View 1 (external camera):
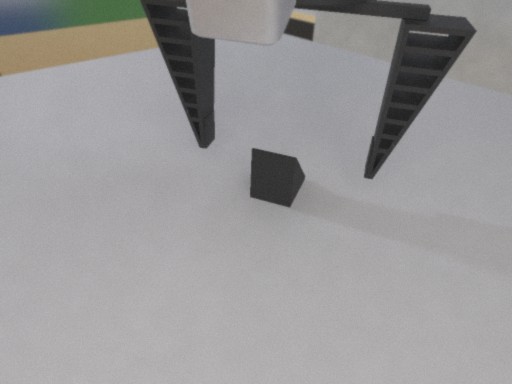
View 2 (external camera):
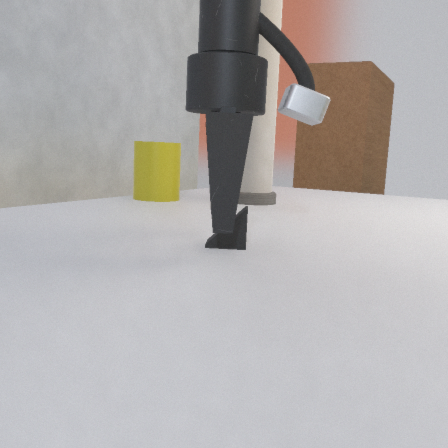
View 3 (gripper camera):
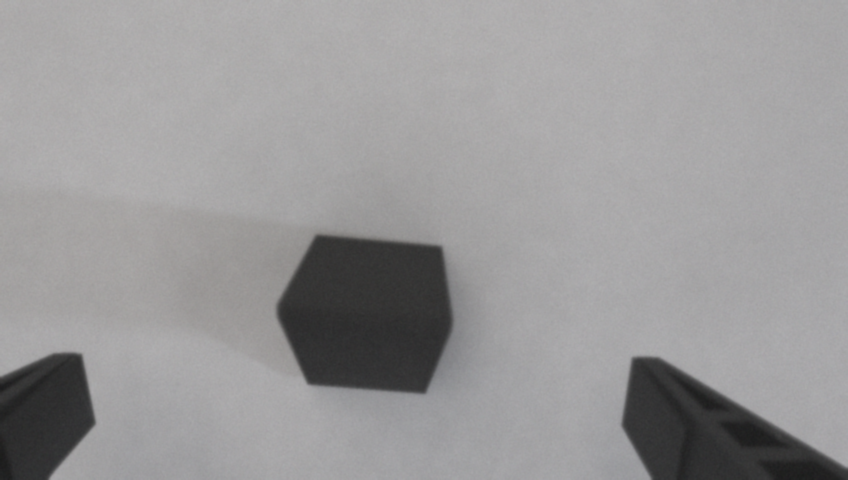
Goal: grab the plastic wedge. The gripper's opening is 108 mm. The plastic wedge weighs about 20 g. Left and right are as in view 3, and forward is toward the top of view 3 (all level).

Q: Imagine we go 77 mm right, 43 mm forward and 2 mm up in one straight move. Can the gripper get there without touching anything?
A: No
